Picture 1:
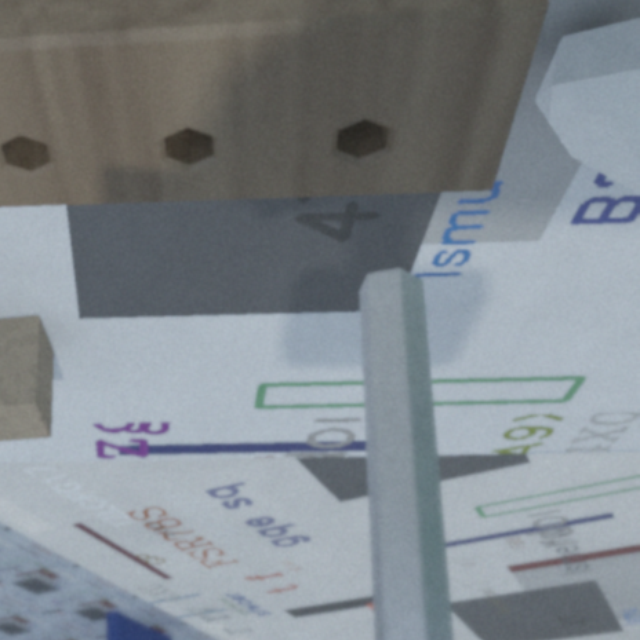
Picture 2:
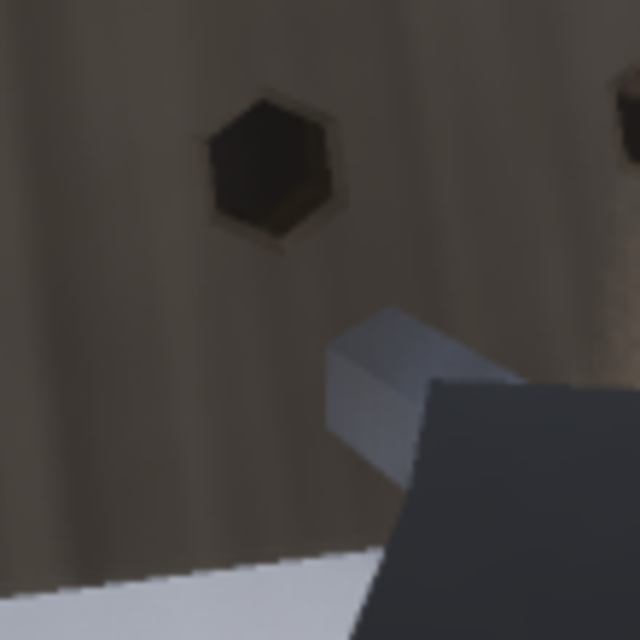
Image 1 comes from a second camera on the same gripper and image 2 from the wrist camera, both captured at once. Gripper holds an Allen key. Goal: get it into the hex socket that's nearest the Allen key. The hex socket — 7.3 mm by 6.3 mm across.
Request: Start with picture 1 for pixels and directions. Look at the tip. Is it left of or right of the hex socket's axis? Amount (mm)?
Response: Right, 1.3 mm

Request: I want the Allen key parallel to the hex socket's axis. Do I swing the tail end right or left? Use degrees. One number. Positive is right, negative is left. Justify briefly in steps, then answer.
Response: Tip at (390, 282)
30 mm back along its center line: (408, 555)
If it were straight, that would be at (423, 552)
The difference has a component of 15.3 px left
At about 11.54 px/mm, that's 15.3 / 11.54 = 1.3 mm
Its tail end leans asin(1.3 / 30) = 2° that way, so its tip points right
Answer: +2

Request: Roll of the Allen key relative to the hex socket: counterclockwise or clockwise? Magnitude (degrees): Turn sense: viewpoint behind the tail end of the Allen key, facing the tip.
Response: Clockwise, 9°

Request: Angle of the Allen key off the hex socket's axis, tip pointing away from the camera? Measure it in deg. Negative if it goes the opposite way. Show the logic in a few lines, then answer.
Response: Tip at (390, 282)
30 mm back along its center line: (408, 555)
If it were straight, that would be at (423, 552)
The difference has a component of 2.1 px away from the camera
At about 3.77 px/mm, that's 2.1 / 3.77 = 0.6 mm
Its tail end leans asin(0.6 / 30) = 1° that way, so its tip points toward the camera
Answer: -1

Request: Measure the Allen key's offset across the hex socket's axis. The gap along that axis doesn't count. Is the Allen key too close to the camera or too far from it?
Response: Too close

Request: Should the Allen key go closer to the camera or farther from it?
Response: Farther

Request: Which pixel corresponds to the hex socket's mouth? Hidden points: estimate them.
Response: (362, 143)

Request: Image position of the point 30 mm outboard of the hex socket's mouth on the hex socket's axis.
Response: (384, 342)

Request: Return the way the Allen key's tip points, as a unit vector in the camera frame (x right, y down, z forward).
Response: [0.11, -0.84, 0.53]

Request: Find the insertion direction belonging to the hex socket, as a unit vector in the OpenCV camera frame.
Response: [0.08, -0.83, 0.56]

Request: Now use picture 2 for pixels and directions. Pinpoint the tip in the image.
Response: (389, 385)

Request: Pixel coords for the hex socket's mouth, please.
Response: (272, 169)

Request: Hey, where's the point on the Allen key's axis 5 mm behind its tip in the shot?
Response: (419, 406)

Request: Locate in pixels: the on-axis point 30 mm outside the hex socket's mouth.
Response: (398, 261)

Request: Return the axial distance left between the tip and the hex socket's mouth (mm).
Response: 26.0 mm

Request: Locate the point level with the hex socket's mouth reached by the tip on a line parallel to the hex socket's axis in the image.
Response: (281, 284)

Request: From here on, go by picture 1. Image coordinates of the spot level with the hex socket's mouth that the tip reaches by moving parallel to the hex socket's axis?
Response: (369, 110)
